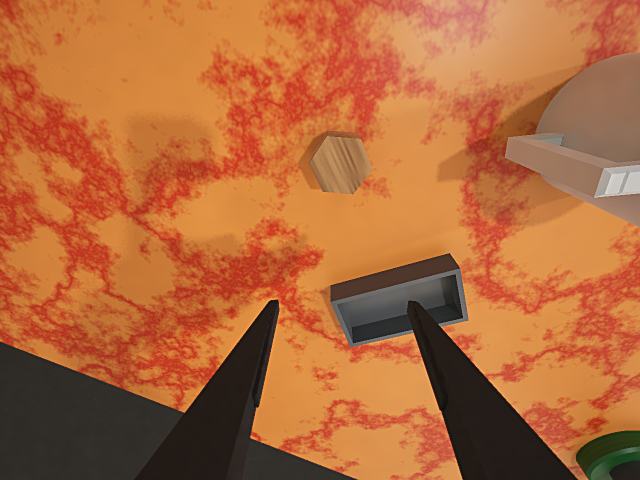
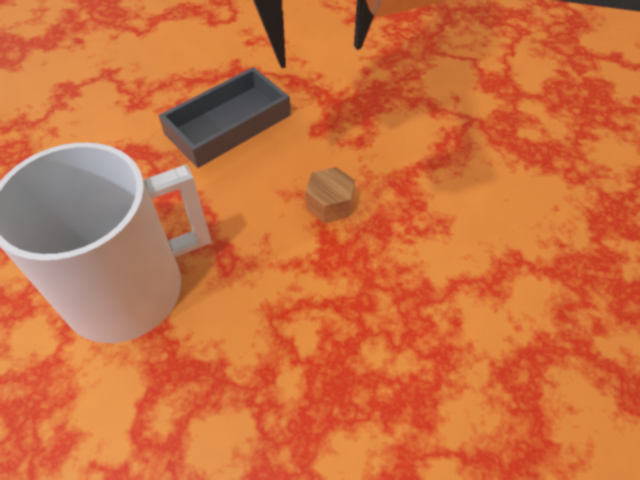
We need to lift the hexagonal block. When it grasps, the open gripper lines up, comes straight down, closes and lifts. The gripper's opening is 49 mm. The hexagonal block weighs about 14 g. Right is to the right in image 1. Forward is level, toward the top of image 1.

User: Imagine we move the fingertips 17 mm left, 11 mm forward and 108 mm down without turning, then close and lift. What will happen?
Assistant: A finger hits the hexagonal block on the way in.

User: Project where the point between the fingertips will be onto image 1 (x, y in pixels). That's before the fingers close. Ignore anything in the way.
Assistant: (312, 187)

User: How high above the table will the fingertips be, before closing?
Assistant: 11 mm

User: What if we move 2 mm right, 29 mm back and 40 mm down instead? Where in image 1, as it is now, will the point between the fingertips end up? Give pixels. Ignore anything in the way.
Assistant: (341, 297)

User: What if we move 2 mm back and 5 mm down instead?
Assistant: (342, 300)

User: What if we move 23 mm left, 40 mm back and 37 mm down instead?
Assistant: (296, 316)

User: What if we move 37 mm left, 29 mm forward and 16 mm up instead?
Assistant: (223, 262)
